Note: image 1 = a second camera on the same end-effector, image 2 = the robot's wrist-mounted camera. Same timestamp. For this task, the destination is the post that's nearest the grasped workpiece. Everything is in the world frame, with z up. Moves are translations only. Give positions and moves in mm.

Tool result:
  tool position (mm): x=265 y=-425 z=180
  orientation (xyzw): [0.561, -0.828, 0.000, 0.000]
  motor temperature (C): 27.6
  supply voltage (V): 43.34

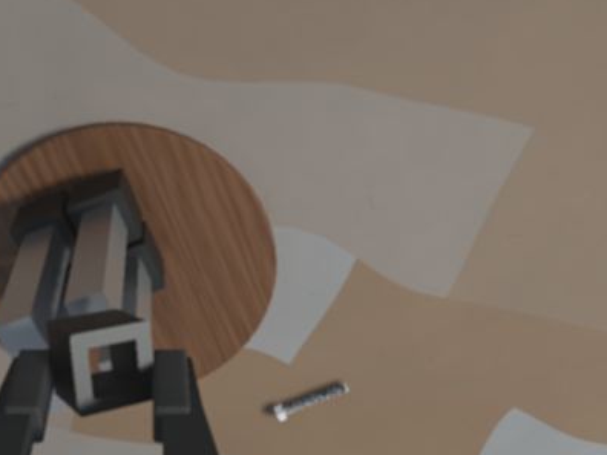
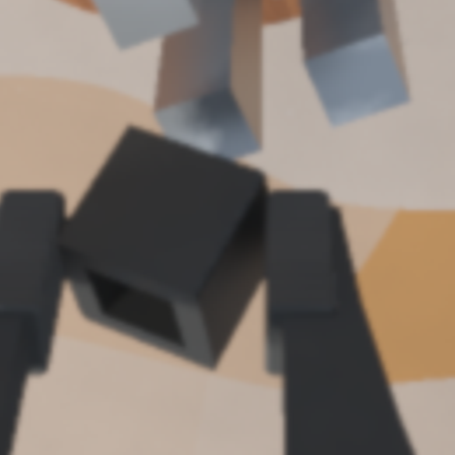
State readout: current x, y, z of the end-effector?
x=265 y=-425 z=180

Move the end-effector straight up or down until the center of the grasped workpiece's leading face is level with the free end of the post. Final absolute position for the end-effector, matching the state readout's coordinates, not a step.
x=265 y=-425 z=166
